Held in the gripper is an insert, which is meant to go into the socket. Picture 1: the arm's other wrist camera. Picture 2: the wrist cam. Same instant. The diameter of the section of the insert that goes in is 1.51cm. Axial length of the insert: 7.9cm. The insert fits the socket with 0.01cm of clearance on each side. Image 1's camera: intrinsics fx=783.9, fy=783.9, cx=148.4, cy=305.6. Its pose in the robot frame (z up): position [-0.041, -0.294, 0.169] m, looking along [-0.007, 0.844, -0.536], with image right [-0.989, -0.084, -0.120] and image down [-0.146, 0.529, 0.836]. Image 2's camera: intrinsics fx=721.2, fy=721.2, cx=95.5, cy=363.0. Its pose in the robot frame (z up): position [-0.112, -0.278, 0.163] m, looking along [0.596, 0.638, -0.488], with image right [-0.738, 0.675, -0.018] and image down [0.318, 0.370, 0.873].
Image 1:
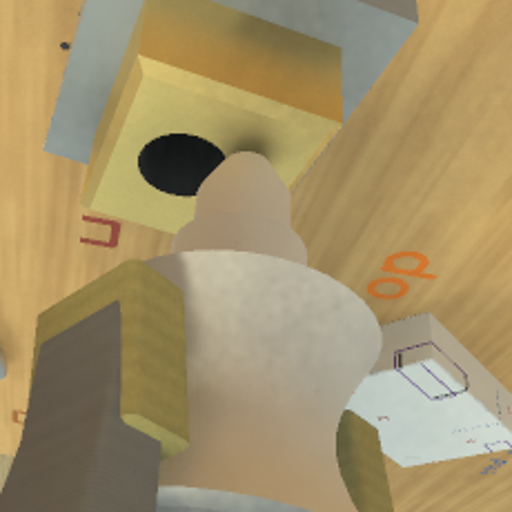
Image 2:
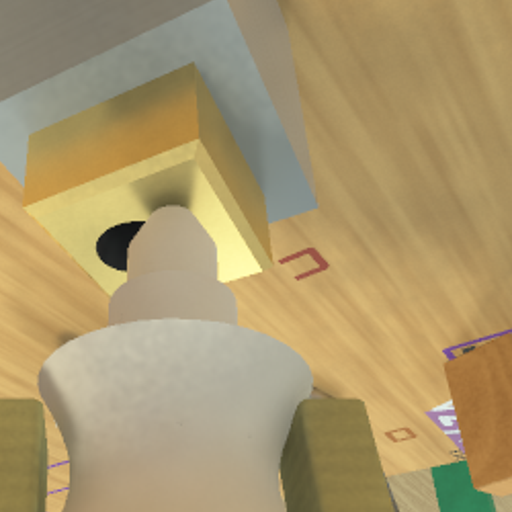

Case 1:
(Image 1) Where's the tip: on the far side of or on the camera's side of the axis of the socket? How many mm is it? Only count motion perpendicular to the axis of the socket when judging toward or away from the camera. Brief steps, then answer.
Image 1: tip at (246, 169), socket at (182, 166)
Image 2: tip at (172, 221), socket at (136, 248)
Let g be the gap along the axis, d the offset away from image 1's camera, and s the offset to the right in image 1
s ≈ 10.7 mm
In image 1 it looks -0.8 mm out along the axis: 0.73 g + 0.68 d - 0.04 s = -0.8
In image 2 it looks 6.2 mm across the axis (right is positive): 0.7 d + 0.72 s = 6.2
Solving: g = 1.5 mm, d = -2.1 mm
Answer: Camera's side, 2.1 mm
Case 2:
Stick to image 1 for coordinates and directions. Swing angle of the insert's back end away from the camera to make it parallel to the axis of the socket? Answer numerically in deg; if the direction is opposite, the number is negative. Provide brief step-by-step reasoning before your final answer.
If it were straight, the insert would be seen about 47° from end-on
It's seen about 46° from end-on
Its back end leans 47 - 46 = 1° towards the camera, so its tip points away from the camera
Answer: 1
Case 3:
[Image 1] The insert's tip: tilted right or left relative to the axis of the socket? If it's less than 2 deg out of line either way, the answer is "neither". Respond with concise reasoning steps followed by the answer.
Tip at (246, 169)
50 mm back along its center line: (219, 450)
If it were straight, that would be at (226, 455)
The difference has a component of 8.3 px left
At about 7.76 px/mm, that's 8.3 / 7.76 = 1.1 mm
Its back end leans asin(1.1 / 50) = 1° that way, so its tip points right
Answer: neither
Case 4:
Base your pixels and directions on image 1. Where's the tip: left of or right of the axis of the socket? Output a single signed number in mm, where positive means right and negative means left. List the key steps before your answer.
Tip at (246, 169), socket at (182, 166)
Gap along the axis ≈ 1.3 mm
Pushed straight in, it lands at (247, 163)
Its miss has a component of 64.1 px right
Scale that way ≈ 6.01 px/mm
Offset = 64.1 / 6.01 = 10.7 mm
Answer: 10.7
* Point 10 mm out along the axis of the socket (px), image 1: (176, 212)
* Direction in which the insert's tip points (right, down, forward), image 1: [0.14, -0.82, 0.55]
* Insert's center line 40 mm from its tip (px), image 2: (172, 432)
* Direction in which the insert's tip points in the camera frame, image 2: [0.05, -0.87, 0.49]
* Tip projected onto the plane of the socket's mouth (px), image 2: (171, 215)
